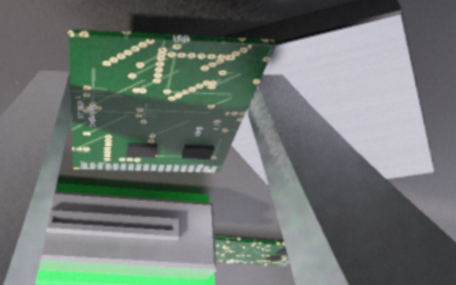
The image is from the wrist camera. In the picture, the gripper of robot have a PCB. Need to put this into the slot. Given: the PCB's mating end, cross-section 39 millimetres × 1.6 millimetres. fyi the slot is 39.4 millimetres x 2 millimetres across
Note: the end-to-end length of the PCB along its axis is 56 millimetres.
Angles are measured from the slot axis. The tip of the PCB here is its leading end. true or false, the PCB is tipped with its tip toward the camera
true
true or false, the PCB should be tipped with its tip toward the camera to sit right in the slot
false
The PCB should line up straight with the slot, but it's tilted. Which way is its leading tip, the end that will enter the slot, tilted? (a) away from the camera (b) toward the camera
b
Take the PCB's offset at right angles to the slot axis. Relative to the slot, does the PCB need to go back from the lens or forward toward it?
Forward toward the lens, 4.1 mm.
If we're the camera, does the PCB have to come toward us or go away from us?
toward us
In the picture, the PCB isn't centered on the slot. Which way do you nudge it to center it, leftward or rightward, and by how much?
Leftward, 3.3 mm
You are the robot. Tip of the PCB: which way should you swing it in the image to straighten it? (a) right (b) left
b
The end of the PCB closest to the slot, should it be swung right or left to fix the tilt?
It should be swung left.
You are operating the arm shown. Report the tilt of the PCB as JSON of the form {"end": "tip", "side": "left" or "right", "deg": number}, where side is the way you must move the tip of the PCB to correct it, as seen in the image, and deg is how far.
{"end": "tip", "side": "left", "deg": 5}
